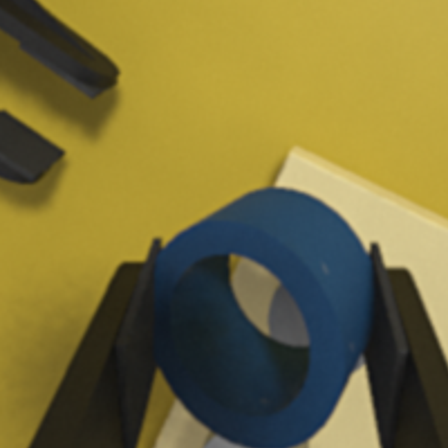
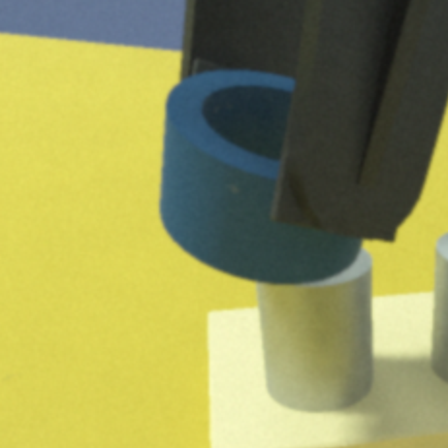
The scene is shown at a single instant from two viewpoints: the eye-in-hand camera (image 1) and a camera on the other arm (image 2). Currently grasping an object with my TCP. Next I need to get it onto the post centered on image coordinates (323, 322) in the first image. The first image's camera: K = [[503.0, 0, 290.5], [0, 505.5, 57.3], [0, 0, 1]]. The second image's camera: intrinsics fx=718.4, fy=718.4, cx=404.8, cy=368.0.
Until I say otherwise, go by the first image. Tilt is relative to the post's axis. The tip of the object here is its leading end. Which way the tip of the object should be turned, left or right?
It should be turned to the left.

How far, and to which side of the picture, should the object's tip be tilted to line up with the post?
16° to the left

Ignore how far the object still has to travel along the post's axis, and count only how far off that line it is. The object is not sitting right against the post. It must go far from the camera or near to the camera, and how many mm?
Far from the camera, by 13 mm.

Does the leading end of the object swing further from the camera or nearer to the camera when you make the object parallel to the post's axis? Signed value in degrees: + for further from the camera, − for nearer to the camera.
9

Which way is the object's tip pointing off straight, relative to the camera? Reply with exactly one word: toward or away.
toward
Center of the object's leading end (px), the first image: (286, 279)
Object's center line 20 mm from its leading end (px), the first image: (237, 332)
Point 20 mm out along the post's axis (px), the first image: (317, 372)
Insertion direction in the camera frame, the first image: [0.12, 0.05, 0.99]
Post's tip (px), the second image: (313, 260)
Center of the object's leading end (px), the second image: (264, 222)
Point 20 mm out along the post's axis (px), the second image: (309, 169)
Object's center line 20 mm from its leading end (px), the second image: (281, 125)
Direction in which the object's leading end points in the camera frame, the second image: [-0.28, 0.70, 0.66]
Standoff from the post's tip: 1.4 cm
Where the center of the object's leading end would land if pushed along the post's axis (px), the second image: (270, 288)
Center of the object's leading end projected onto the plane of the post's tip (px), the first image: (294, 256)

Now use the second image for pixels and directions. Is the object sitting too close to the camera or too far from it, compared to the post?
Too close

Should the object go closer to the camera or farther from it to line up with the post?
Farther

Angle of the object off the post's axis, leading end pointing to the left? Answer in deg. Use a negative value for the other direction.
13
